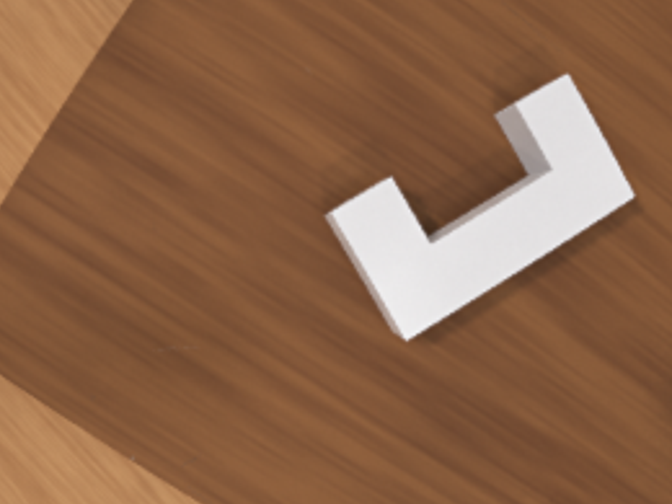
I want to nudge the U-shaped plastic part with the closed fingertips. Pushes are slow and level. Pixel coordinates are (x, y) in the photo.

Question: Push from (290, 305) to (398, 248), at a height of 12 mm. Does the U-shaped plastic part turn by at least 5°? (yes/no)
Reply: no
